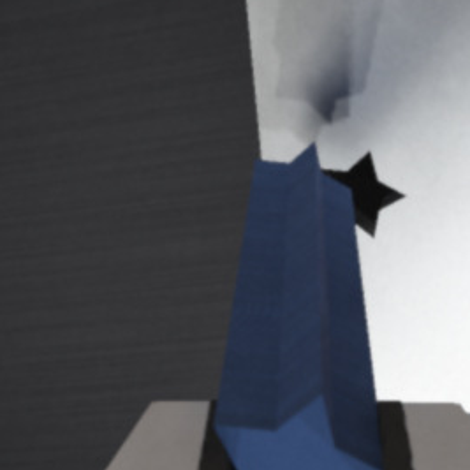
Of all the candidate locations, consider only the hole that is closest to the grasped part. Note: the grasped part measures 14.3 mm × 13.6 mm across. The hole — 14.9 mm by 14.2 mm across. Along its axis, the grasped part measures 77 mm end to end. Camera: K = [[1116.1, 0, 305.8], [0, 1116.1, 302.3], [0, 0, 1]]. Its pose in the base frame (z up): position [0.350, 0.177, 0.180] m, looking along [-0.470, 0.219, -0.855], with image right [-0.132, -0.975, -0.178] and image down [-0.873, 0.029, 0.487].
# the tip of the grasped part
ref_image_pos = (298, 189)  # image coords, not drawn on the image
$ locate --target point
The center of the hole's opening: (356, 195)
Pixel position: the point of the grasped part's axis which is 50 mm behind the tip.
(295, 333)
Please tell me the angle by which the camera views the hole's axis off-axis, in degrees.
25°
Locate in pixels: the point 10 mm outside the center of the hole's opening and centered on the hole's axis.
(347, 223)
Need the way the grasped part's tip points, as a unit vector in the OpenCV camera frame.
[0.00, -0.39, 0.92]
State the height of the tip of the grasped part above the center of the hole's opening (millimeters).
12 mm
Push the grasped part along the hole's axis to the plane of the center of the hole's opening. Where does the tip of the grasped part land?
(313, 156)
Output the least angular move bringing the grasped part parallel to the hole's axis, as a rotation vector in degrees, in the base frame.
[-11, -6, 0]
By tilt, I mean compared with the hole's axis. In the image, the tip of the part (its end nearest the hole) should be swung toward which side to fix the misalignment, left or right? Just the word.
right
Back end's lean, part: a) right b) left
a
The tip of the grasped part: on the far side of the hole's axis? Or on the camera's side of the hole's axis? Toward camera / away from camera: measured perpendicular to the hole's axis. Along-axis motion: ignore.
Camera's side
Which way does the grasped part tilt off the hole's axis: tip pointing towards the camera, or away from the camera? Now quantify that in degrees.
Away, 10°
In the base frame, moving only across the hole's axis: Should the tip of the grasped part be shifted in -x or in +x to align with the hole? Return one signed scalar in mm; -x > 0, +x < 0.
7
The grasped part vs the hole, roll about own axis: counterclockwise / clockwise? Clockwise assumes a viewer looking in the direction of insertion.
Clockwise
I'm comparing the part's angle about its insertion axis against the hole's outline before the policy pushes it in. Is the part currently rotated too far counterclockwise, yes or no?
No.
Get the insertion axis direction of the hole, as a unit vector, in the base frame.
[0.00, 0.00, -1.00]
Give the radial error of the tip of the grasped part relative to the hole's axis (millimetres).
9 mm
